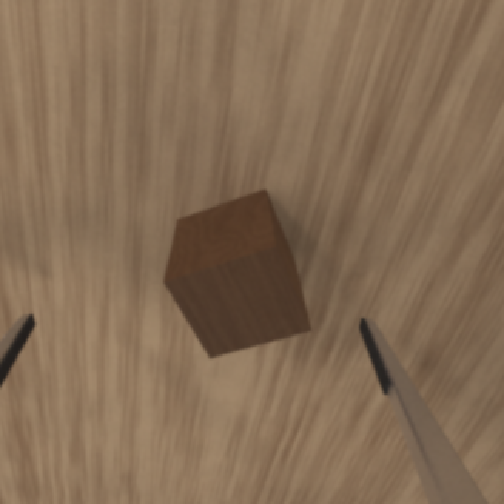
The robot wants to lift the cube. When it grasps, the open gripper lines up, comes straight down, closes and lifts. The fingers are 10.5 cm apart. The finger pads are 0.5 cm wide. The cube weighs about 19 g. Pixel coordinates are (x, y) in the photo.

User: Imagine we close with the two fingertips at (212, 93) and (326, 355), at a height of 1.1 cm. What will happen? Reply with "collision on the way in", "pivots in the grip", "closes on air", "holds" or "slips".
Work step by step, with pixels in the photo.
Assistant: Way in: clear.
The fingers overlap it by 2.1 cm from their tips.
Width at the pads: 3.1 cm
Once gripped, the pads press on it head-on.
Weight: about 19 g
Center of mass: (238, 270), 1.5 cm horizontally from the middle of where it's gripped
The pads can hold that.
Answer: holds
